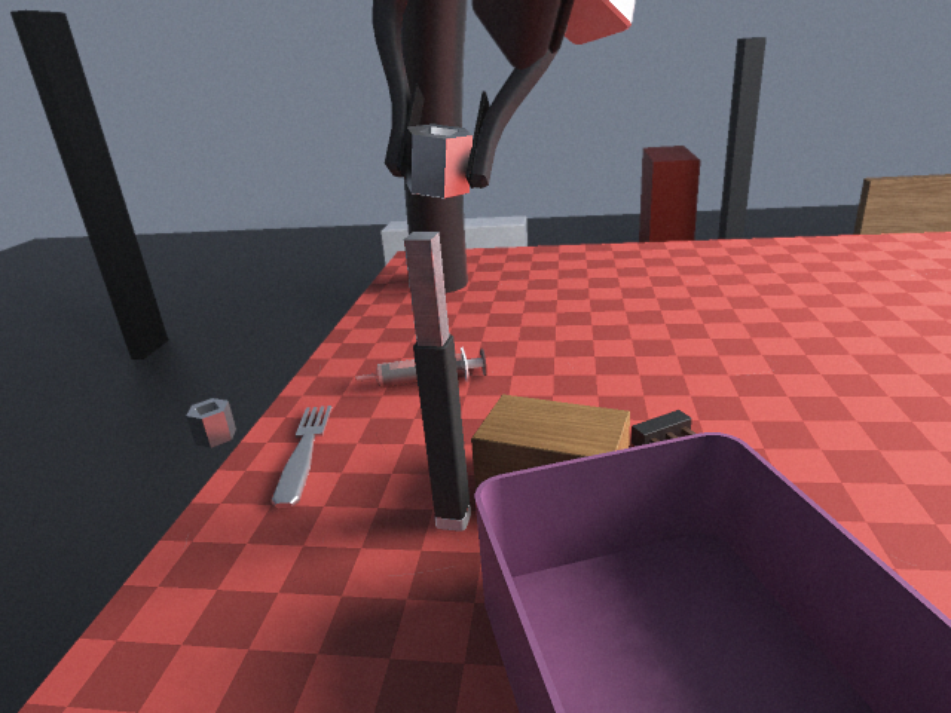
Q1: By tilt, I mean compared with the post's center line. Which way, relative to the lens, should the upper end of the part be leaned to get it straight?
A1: Away from the lens
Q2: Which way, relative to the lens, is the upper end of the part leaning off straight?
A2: Toward the lens
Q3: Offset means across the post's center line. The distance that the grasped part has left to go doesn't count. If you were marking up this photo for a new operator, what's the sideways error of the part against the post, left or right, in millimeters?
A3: Right, 9 mm
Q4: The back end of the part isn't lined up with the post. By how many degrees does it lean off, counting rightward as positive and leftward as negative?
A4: +8°
